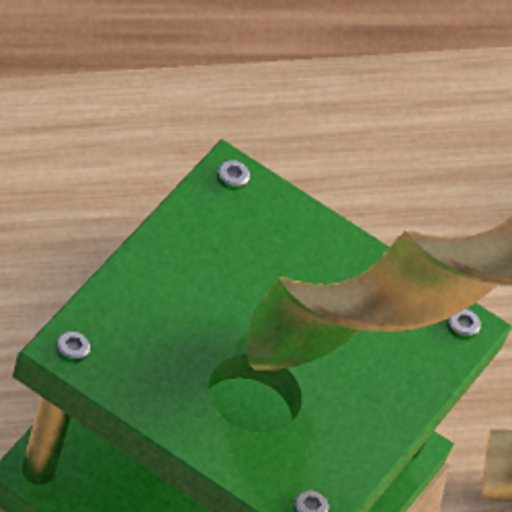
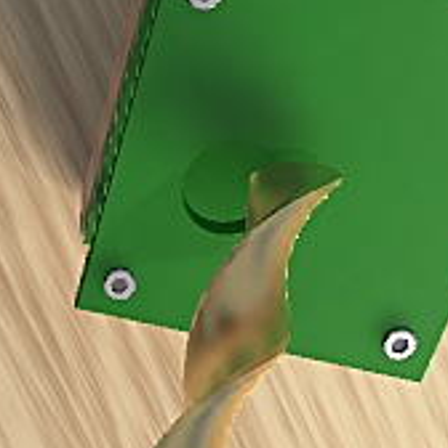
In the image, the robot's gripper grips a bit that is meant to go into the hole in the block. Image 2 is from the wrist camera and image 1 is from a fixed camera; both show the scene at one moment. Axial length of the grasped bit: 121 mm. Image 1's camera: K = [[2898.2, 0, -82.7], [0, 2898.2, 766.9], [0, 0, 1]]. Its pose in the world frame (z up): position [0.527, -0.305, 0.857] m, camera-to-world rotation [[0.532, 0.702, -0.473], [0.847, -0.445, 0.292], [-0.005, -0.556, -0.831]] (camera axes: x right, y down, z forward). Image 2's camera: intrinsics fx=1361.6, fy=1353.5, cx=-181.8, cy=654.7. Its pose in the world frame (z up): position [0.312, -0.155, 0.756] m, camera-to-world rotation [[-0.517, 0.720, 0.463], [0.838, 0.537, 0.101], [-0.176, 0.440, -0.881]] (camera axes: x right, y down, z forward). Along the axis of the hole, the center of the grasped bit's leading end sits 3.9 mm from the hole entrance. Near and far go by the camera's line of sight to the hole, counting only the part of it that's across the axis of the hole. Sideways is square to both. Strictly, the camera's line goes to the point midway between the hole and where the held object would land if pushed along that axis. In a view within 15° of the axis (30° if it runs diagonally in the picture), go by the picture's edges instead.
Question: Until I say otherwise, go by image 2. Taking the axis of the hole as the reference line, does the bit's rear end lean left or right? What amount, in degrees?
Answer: Left, 21°
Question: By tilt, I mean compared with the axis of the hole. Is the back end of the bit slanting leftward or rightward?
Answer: It slants leftward.
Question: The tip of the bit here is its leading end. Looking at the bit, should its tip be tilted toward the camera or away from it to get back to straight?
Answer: away
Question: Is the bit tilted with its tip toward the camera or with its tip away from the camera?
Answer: It's tilted 22° with its tip toward the camera.
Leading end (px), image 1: (266, 329)
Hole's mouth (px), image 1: (255, 392)
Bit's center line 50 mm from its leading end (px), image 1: (471, 259)
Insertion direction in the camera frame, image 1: [-0.12, 0.47, 0.87]
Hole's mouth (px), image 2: (230, 187)
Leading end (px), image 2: (295, 178)
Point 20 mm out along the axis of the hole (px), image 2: (237, 233)
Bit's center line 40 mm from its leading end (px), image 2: (215, 401)
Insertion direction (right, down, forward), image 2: [0.20, -0.57, 0.80]
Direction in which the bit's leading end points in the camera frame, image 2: [0.38, -0.84, 0.39]
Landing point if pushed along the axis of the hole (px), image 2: (292, 170)
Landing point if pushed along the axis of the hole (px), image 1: (260, 345)
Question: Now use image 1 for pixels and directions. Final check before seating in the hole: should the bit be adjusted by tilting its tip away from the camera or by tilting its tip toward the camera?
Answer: It should be adjusted by tilting its tip 18° toward the camera.
